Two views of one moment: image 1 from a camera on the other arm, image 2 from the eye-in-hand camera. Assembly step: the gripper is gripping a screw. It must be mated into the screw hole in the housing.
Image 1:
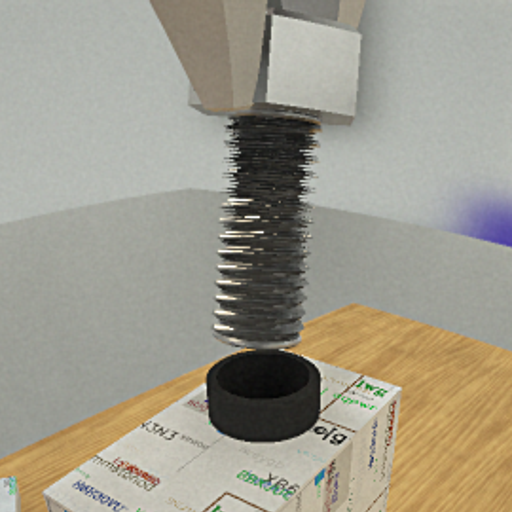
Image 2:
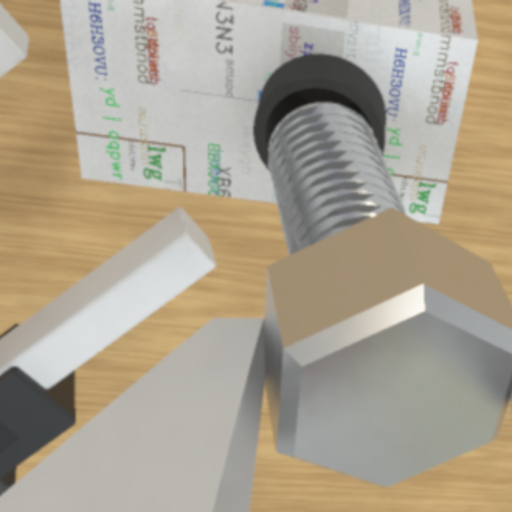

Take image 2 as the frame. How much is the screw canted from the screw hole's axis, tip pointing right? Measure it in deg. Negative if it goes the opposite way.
-13
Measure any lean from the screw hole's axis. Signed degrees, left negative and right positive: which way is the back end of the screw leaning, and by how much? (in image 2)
+13°
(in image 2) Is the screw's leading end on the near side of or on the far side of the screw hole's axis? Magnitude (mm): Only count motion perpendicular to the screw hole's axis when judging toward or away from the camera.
2 mm to the near side
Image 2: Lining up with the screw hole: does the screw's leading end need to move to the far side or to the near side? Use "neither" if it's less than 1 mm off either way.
far side
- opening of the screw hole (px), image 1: (263, 374)
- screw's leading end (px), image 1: (256, 338)
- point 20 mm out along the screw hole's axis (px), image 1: (260, 289)
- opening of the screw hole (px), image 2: (319, 139)
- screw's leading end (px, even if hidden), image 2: (321, 151)
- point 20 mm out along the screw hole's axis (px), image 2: (311, 196)
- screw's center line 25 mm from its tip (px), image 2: (346, 228)
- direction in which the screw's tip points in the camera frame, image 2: [-0.23, -0.67, 0.70]
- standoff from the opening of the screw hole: 8 mm
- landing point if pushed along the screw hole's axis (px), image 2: (324, 130)
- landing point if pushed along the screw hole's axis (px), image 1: (257, 370)
